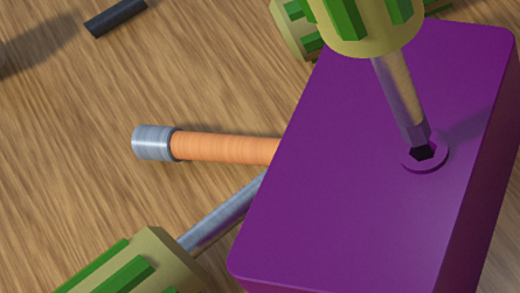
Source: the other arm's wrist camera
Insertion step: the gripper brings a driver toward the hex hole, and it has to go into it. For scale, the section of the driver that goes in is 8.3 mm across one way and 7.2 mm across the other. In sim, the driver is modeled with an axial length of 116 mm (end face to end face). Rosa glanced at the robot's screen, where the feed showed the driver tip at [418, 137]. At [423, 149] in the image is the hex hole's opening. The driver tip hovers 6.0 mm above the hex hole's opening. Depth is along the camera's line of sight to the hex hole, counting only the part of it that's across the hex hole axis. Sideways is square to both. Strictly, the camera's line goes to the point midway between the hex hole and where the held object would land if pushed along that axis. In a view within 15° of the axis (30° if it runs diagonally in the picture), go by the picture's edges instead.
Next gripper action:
It's lined up and straight, so guide it straight in.
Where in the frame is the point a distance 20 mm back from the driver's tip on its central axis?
[400, 91]
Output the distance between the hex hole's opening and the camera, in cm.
25.0 cm
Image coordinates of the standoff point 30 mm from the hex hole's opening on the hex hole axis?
[396, 81]
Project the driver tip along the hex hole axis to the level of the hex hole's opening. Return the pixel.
[423, 149]
